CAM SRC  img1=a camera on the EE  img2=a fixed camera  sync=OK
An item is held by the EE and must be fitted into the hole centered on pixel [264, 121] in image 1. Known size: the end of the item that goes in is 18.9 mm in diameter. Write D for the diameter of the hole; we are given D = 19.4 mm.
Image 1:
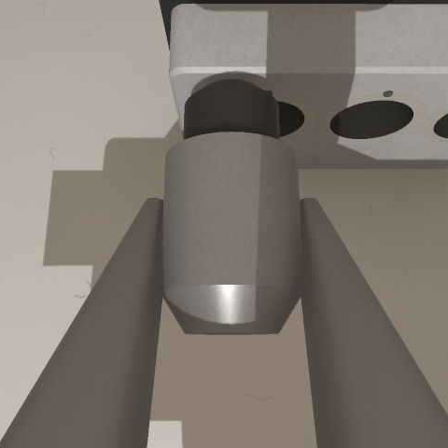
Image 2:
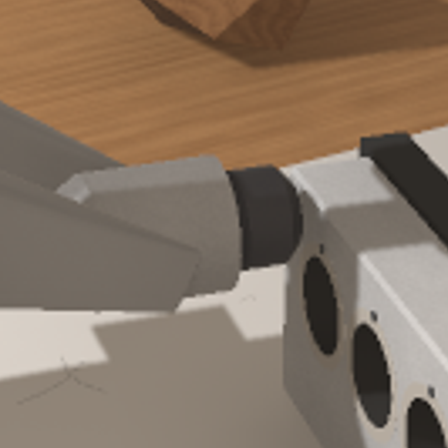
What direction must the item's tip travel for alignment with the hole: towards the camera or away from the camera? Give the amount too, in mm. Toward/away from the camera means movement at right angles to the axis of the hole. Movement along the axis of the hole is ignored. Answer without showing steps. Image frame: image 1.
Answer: 17.0 mm away
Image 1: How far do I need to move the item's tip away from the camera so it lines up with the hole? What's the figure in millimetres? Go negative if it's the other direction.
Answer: +17.0
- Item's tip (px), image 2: (290, 212)
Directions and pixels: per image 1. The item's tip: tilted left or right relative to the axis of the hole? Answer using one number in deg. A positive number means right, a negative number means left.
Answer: 0.0
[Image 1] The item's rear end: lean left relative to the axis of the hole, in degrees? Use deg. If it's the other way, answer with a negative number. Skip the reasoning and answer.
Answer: 0.0
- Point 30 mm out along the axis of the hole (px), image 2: (168, 331)
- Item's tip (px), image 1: (231, 97)
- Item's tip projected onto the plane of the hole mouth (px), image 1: (231, 81)
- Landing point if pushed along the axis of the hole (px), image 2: (309, 209)
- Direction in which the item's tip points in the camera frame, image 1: [0.00, -0.97, 0.25]
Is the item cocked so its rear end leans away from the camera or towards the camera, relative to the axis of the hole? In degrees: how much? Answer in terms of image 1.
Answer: 0.0°
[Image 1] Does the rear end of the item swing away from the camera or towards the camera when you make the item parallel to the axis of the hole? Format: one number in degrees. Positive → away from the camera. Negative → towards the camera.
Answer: 0.0
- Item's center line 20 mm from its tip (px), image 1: (231, 191)
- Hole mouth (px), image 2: (320, 306)
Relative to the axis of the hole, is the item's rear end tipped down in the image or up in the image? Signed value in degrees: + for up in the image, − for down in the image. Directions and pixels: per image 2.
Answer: 0.0
